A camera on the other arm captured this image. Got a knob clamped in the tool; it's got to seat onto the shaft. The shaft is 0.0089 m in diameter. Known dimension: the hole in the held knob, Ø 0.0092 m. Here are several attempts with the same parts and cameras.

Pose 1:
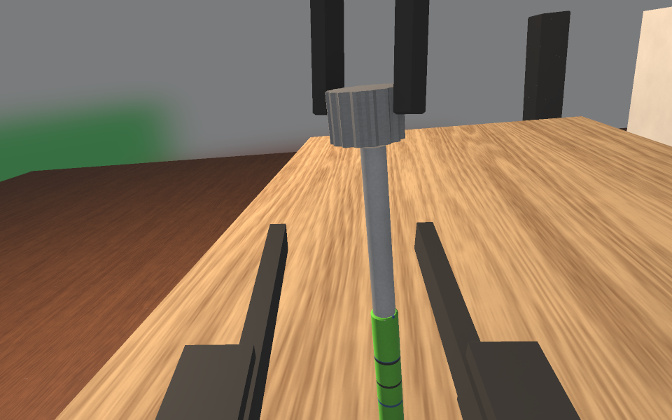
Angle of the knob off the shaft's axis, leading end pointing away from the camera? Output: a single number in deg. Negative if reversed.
0
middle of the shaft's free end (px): (372, 145)
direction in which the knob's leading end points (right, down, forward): [0.10, 0.93, 0.34]

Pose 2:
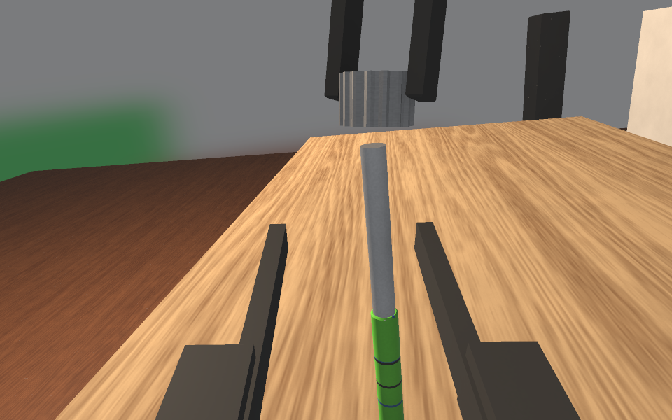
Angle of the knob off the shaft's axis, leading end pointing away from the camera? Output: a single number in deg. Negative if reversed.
-6
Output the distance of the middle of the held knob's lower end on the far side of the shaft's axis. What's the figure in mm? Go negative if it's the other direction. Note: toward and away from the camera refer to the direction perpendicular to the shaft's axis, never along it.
3.1
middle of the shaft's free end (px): (372, 145)
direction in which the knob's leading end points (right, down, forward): [0.00, 0.97, 0.25]

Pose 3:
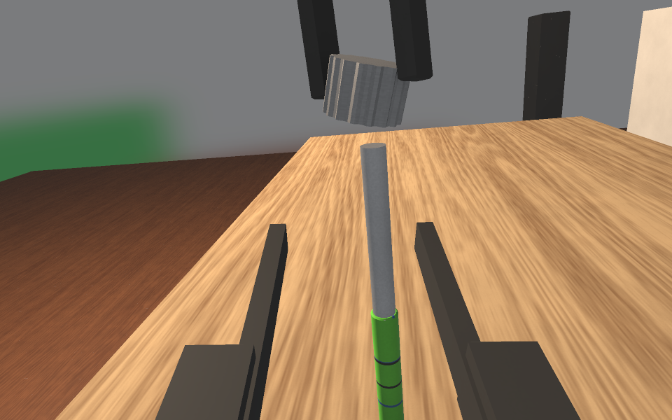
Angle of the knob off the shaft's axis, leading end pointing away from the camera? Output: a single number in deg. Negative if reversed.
4
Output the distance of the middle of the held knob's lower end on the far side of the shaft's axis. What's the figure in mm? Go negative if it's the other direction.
-5.4
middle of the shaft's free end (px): (372, 145)
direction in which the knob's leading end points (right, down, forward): [-0.14, 0.90, 0.42]

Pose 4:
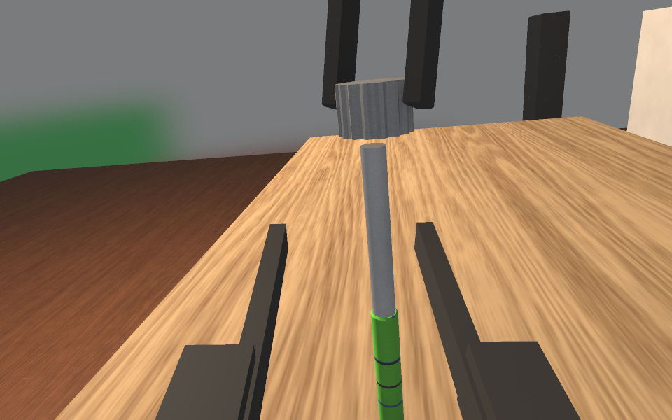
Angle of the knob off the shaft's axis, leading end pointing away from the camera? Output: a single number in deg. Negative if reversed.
-1
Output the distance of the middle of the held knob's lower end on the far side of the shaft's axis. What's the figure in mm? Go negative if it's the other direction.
2.0
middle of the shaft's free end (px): (372, 145)
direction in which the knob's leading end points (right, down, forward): [0.09, 0.94, 0.33]

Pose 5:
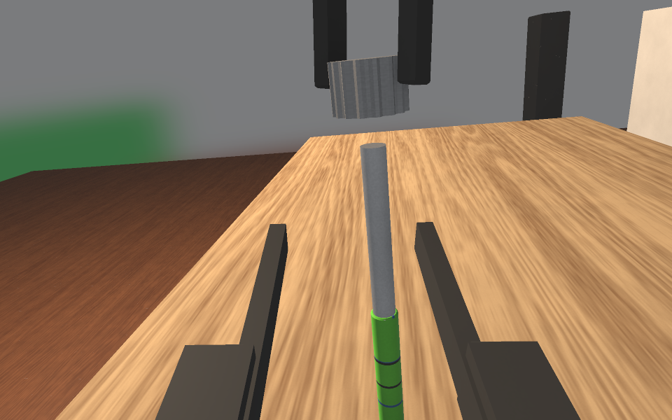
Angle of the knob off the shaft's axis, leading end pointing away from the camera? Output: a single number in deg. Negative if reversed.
0
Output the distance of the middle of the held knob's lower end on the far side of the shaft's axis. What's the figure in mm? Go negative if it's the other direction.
0.0
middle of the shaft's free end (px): (372, 145)
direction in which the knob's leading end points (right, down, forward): [0.10, 0.93, 0.34]

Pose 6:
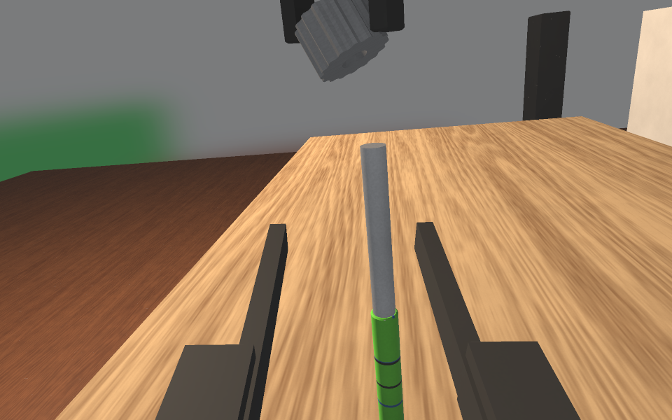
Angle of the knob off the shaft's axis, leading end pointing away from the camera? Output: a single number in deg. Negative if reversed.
-19
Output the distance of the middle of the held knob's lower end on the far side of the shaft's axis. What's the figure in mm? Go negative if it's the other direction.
2.4
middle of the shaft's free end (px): (372, 145)
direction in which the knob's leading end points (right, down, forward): [0.49, 0.87, -0.01]

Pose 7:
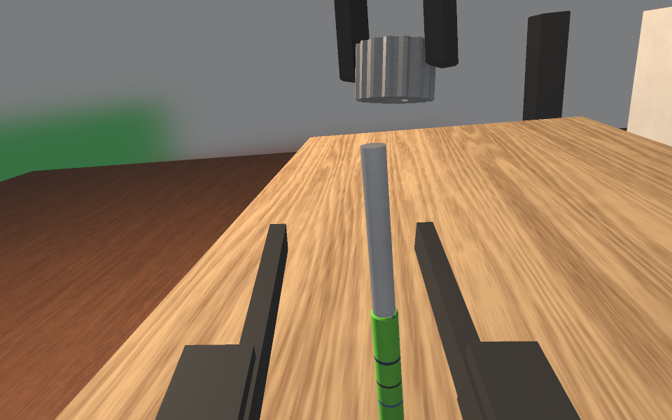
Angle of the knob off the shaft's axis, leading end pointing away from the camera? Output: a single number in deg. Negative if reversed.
-11
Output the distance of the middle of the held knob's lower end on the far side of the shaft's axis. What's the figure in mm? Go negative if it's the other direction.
-1.2
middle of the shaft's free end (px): (372, 145)
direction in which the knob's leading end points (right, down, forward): [-0.01, 0.99, 0.16]

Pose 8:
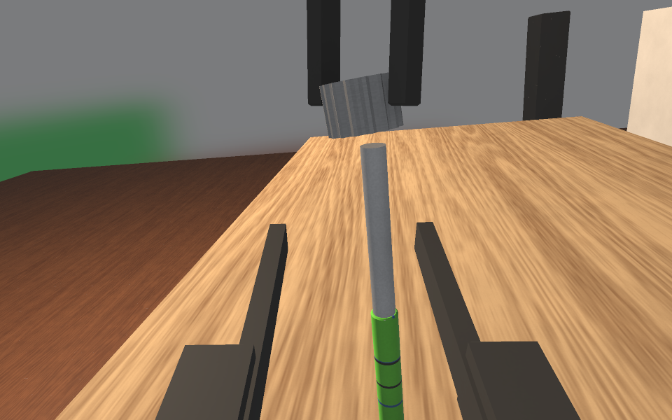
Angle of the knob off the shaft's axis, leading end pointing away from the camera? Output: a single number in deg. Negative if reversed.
-5
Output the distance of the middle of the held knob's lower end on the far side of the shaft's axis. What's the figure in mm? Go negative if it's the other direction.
-0.3
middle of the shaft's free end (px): (372, 145)
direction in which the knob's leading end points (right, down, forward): [0.18, 0.95, 0.25]
